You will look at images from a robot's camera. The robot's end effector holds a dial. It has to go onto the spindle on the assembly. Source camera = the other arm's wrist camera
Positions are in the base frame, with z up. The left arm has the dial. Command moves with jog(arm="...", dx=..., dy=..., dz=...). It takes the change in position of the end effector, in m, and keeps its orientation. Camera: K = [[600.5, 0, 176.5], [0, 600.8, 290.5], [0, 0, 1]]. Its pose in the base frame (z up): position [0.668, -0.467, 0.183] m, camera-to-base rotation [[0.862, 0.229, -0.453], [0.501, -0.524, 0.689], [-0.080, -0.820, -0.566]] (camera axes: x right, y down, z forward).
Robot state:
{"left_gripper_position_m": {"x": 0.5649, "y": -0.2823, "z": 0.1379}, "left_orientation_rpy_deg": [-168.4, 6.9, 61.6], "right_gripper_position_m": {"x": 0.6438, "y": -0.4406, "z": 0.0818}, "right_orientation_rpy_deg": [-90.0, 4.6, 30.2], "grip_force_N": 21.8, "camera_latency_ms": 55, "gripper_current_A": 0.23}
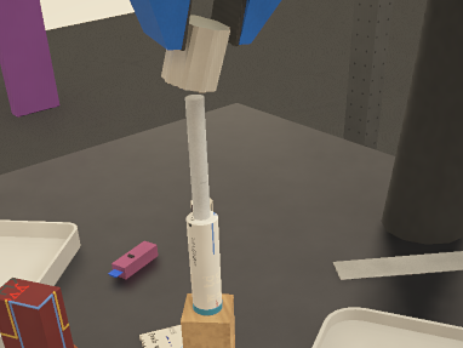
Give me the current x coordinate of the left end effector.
0.5649 m

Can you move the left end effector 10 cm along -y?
jog(arm="left", dx=0.0000, dy=-0.1000, dz=0.0000)
